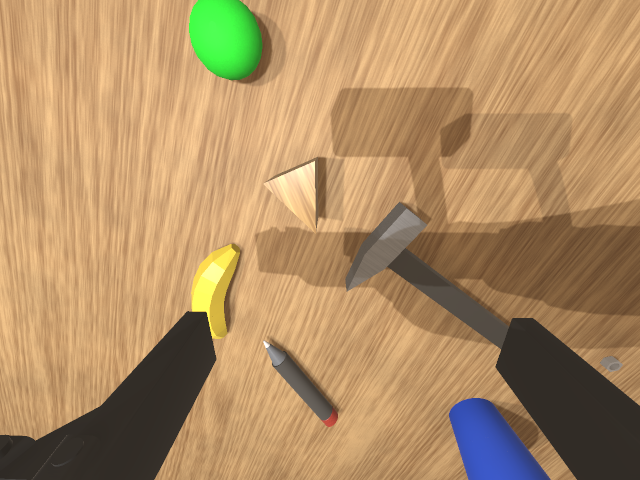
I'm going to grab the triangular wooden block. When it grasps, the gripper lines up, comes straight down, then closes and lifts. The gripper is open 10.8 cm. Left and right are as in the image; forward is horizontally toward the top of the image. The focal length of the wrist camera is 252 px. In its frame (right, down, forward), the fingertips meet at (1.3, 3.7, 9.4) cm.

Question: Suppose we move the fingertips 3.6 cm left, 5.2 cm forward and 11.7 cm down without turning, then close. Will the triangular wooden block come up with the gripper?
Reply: Yes
